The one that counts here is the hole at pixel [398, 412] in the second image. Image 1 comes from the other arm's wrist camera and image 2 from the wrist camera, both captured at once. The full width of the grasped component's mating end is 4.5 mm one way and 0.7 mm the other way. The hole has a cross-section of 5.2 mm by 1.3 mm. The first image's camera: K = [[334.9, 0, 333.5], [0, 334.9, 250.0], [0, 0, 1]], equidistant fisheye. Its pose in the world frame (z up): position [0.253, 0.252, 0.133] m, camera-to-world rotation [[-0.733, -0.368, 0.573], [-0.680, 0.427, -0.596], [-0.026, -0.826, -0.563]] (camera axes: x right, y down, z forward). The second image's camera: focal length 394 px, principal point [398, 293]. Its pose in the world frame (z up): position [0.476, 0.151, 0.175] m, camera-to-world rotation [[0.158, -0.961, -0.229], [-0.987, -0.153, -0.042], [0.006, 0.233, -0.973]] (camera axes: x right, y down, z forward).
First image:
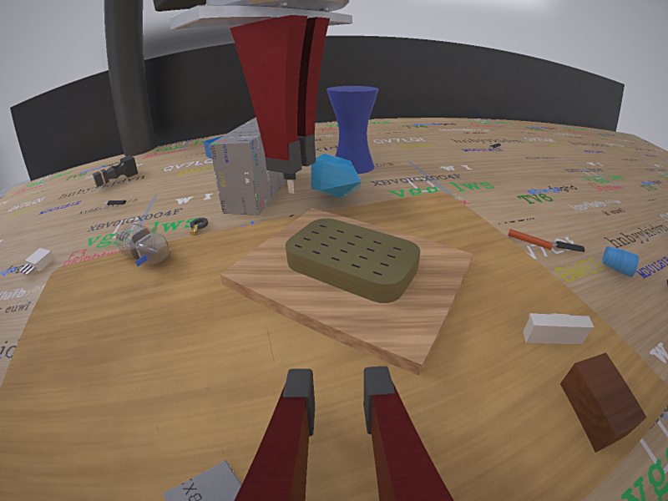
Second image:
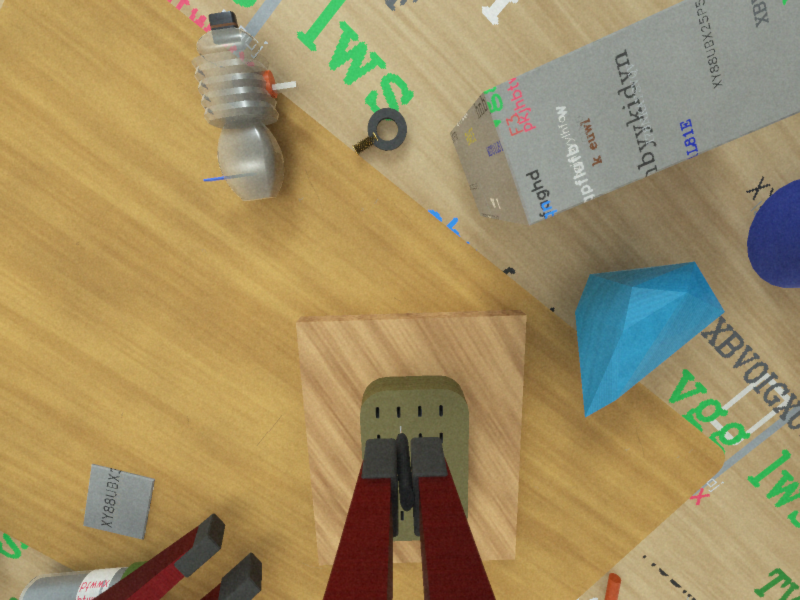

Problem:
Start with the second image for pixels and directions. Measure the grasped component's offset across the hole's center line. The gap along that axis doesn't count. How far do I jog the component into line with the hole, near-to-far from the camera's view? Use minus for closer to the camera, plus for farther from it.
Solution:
+9.4 mm
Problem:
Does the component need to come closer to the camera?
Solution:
No.
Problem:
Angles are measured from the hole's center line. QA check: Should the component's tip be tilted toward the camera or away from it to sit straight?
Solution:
The tip should be tilted 5° toward the camera.
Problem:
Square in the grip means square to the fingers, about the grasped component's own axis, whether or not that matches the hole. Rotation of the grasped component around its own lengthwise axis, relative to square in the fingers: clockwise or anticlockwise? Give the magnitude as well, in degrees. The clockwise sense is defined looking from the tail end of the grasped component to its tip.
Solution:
0°
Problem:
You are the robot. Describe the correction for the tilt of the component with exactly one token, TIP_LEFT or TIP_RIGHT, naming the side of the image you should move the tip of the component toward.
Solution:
TIP_RIGHT
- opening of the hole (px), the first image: [307, 239]
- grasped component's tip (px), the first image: [291, 193]
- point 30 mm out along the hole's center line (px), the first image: [303, 195]
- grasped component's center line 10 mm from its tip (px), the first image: [289, 177]
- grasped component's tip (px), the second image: [400, 431]
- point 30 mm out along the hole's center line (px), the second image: [399, 456]
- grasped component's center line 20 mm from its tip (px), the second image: [403, 464]
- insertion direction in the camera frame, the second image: [-0.01, -0.23, 0.97]
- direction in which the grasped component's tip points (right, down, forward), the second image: [-0.04, -0.15, 0.99]
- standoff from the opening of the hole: 29.2 mm
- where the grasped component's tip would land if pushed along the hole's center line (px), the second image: [399, 392]
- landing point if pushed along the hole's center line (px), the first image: [295, 234]
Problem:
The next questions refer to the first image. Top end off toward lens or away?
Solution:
away
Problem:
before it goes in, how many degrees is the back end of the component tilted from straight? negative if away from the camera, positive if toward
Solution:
-5°
